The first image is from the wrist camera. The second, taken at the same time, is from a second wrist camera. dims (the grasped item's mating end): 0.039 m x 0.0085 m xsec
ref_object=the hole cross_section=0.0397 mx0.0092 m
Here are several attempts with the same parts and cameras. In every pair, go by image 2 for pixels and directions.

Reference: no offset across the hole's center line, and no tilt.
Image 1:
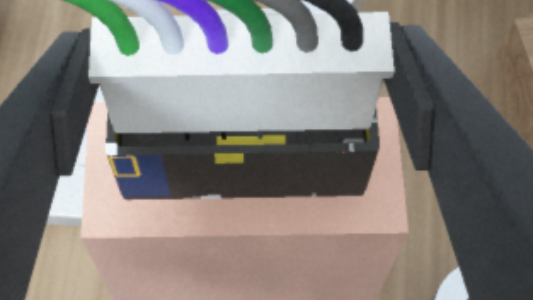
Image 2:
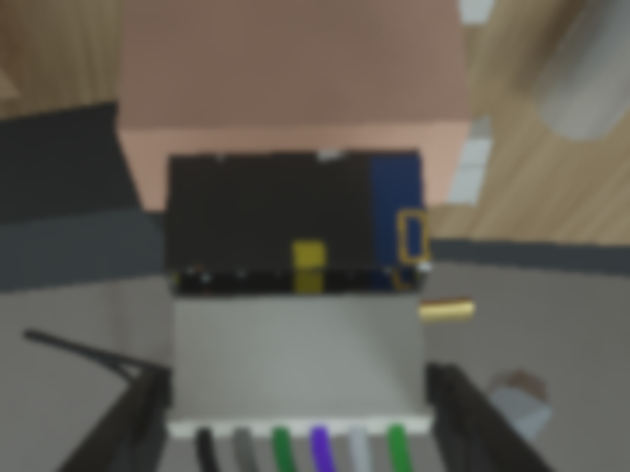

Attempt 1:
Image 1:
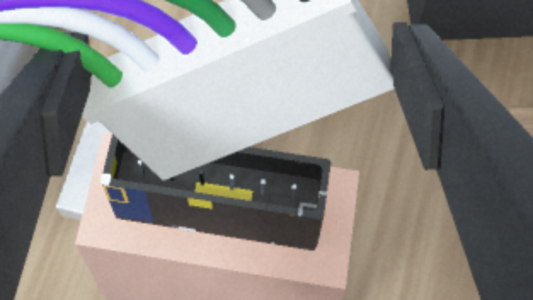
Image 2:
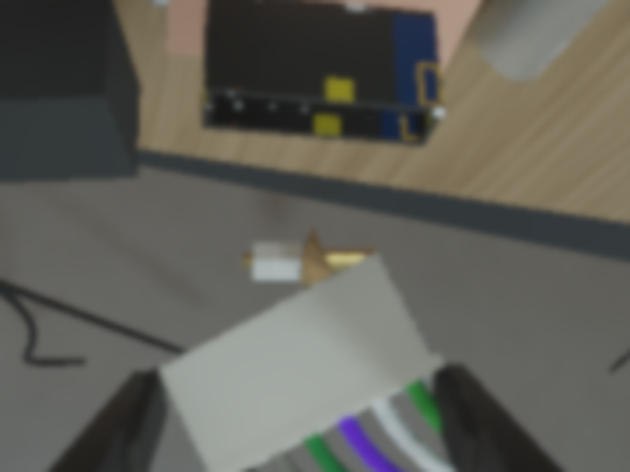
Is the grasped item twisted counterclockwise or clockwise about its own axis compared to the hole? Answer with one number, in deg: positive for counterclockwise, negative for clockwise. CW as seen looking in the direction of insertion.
19.5

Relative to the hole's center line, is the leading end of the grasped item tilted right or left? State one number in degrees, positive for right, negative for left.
-26.3

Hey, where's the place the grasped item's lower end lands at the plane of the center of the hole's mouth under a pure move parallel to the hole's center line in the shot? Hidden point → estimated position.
[266, 100]

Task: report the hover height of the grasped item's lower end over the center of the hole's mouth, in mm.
40.0

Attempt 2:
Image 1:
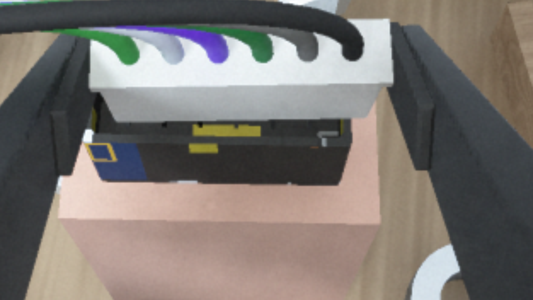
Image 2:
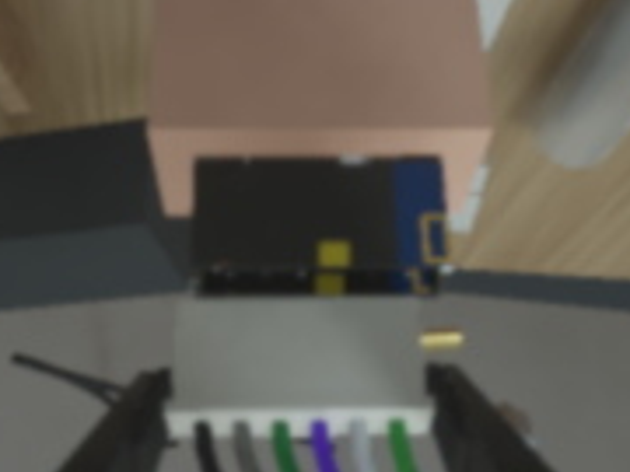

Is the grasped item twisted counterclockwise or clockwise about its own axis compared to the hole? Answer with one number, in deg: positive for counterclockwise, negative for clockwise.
2.0

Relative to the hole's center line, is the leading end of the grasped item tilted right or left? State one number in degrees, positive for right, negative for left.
0.1

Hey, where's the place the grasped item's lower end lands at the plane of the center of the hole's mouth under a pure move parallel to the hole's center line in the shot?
[297, 284]

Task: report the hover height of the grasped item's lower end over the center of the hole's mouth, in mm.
4.9

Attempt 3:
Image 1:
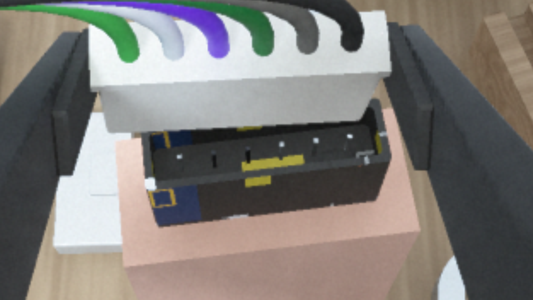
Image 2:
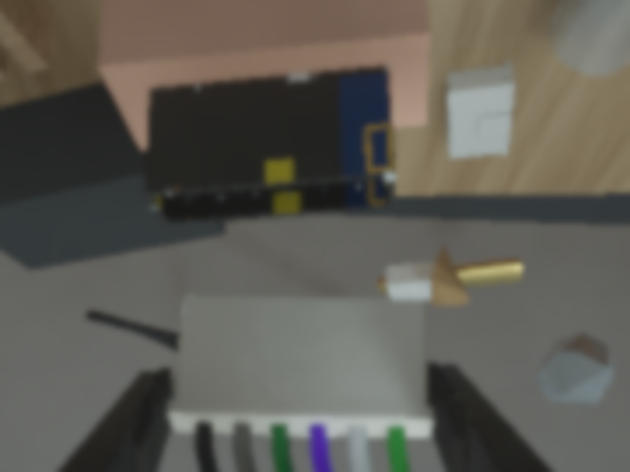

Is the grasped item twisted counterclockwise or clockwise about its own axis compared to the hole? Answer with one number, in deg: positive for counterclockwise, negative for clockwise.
-2.7

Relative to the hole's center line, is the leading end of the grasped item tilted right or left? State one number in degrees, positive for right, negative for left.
3.8

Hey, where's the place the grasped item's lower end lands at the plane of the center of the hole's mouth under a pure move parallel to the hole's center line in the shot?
[302, 196]

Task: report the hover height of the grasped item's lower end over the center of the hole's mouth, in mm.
20.7

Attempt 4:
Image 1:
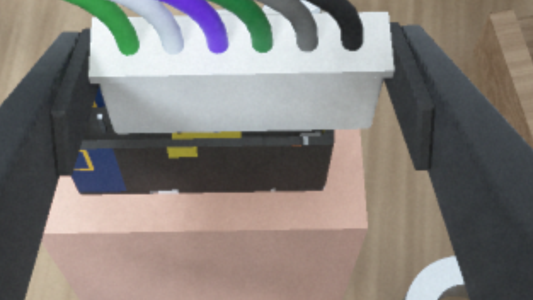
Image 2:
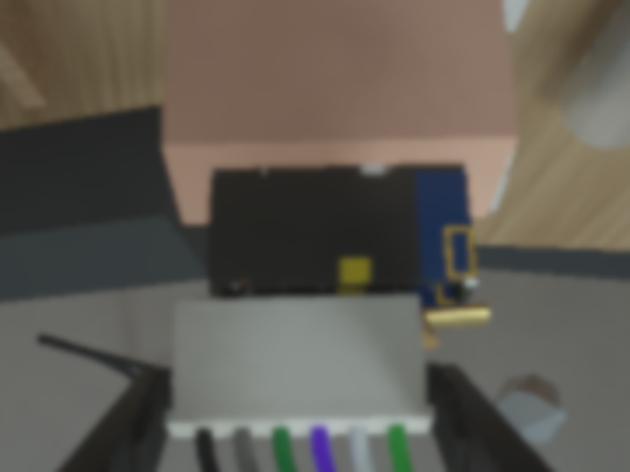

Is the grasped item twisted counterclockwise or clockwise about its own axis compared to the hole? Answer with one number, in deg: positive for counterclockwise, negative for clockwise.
0.0

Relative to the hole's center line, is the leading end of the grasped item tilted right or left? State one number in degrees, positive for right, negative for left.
-0.1

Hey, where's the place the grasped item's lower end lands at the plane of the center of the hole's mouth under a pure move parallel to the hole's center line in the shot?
[296, 298]

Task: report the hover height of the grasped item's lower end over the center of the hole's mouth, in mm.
1.5

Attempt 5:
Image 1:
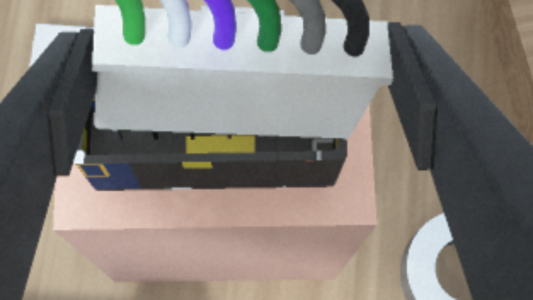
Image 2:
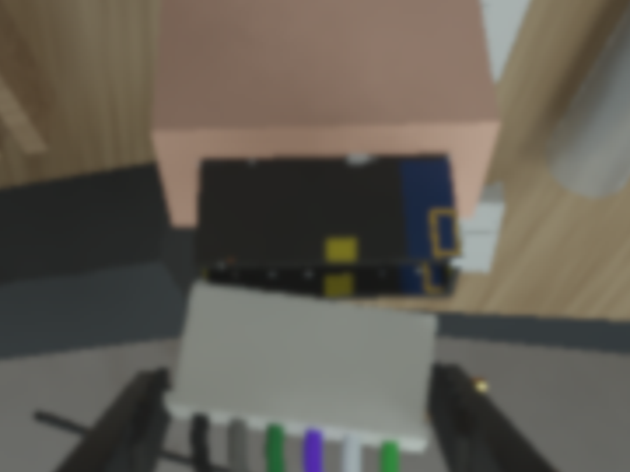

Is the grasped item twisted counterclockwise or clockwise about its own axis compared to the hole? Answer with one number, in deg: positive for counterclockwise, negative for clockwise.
0.0

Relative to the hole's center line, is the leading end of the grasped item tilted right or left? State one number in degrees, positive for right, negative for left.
9.9

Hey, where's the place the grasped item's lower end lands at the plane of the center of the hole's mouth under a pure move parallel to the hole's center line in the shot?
[313, 285]

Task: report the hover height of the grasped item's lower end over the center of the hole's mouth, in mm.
4.0
